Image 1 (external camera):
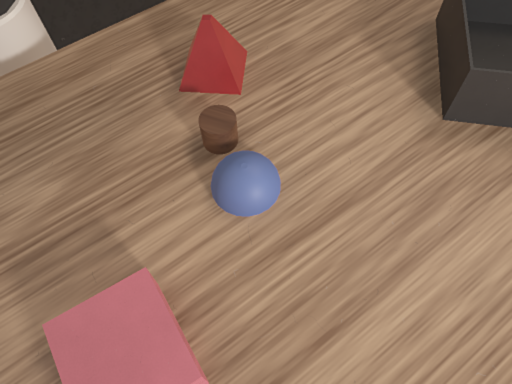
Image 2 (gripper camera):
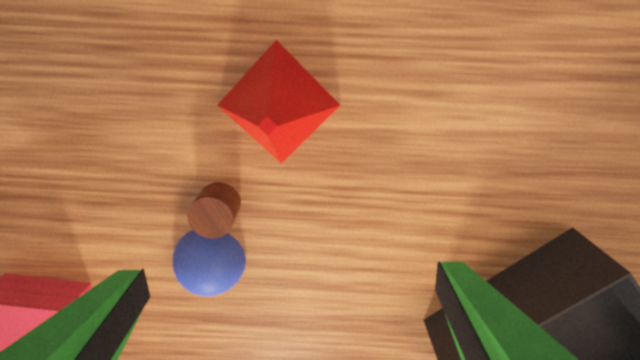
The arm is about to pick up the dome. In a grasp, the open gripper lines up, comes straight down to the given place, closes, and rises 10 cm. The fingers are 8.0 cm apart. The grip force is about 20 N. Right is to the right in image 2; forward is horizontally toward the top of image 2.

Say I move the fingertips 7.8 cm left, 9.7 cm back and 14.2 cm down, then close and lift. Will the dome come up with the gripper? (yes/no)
yes

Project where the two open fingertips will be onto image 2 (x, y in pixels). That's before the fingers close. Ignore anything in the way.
(145, 273) and (256, 270)

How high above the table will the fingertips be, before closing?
0.6 cm

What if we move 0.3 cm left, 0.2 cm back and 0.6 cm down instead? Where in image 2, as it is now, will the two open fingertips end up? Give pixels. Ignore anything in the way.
(145, 275) and (417, 268)

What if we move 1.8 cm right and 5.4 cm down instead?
(247, 201) and (442, 196)
